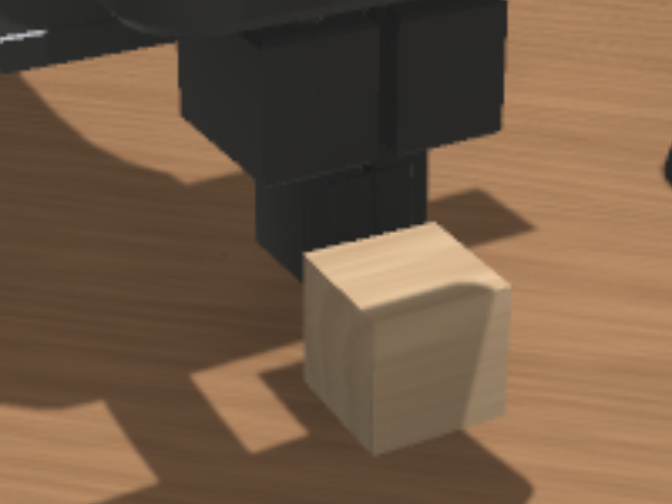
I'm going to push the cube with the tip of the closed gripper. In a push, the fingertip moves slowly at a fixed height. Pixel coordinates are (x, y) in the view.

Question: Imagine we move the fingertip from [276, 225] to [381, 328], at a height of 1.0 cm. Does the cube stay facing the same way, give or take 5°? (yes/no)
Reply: yes
